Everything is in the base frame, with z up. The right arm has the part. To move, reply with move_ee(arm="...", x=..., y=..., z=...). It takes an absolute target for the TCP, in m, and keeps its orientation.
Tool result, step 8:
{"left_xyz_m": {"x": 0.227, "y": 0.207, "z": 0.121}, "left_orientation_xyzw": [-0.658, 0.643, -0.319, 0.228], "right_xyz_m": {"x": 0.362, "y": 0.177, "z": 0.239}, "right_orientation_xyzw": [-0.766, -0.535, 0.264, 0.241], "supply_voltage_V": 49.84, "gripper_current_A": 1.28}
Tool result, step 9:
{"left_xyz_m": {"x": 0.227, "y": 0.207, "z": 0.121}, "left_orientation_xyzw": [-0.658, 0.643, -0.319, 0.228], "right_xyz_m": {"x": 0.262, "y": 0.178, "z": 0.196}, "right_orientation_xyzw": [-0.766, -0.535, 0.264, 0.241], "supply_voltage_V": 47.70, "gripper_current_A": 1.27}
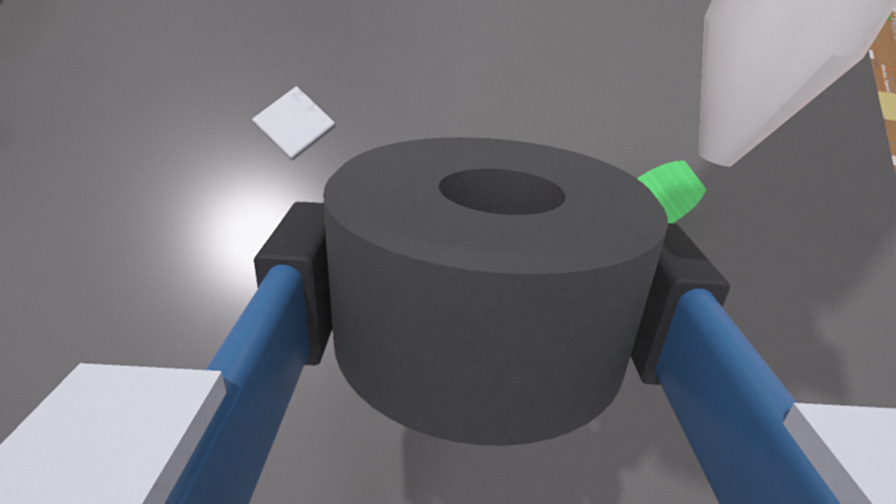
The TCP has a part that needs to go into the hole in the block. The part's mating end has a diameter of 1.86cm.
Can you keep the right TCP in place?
move_ee(arm="right", x=0.262, y=0.178, z=0.196)

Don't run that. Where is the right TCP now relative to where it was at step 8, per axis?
{"x": -0.100, "y": 0.001, "z": -0.043}

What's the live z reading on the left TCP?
0.121
